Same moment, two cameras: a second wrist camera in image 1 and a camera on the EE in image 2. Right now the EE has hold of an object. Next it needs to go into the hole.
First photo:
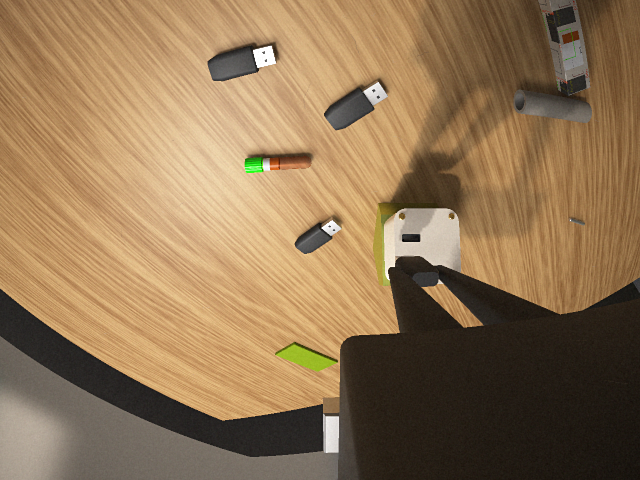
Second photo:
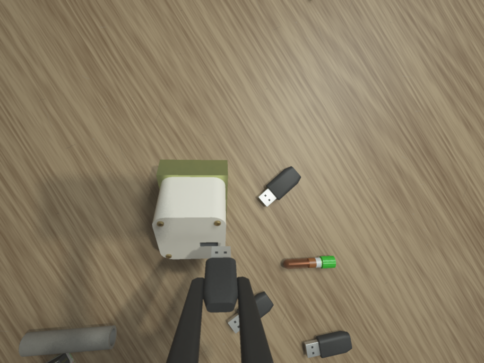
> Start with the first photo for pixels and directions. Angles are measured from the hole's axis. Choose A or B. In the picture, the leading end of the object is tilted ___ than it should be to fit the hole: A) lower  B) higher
B

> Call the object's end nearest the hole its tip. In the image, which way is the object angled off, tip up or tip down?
Tip up

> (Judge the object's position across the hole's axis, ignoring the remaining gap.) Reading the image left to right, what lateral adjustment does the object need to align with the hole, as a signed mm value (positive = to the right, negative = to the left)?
+7.9 mm

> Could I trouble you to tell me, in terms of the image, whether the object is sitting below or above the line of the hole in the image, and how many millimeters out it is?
Below, 14.0 mm

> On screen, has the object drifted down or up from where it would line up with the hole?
Down
